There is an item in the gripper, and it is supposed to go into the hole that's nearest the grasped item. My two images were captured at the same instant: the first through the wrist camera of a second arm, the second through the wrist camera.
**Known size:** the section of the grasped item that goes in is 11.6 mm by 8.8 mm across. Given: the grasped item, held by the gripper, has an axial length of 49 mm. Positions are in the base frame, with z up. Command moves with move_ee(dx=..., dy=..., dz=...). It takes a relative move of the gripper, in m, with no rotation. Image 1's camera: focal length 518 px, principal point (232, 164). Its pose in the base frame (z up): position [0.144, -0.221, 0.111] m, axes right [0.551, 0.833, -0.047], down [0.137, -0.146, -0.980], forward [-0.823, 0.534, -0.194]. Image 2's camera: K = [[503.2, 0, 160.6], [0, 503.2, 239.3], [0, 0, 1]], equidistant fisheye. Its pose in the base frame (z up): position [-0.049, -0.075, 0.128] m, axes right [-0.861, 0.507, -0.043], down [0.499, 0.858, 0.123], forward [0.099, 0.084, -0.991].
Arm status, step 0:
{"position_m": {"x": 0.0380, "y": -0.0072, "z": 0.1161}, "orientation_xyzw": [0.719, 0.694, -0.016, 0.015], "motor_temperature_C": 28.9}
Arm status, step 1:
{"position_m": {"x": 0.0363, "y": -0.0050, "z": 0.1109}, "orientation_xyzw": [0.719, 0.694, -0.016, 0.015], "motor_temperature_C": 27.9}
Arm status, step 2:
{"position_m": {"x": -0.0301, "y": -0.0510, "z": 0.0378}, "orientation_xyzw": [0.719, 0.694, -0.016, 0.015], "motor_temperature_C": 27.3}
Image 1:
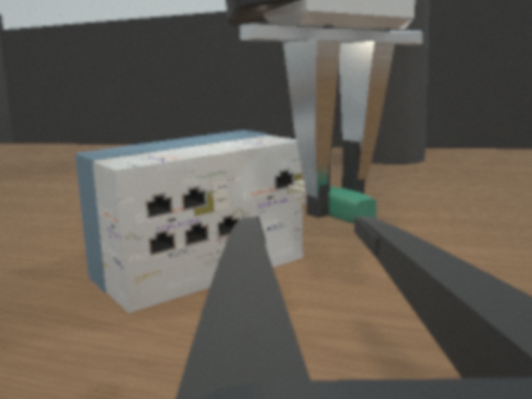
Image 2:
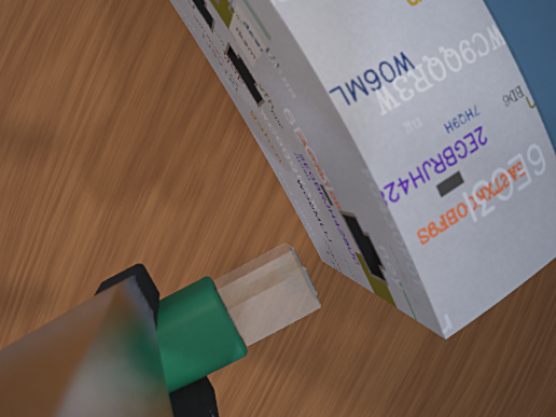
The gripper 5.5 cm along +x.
move_ee(dx=0.0550, dy=0.0000, dz=0.0000)
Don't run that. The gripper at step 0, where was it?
{"x": 0.0380, "y": -0.0072, "z": 0.1161}
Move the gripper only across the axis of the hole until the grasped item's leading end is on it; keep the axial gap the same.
move_ee(dx=0.0000, dy=0.0004, dz=0.0033)
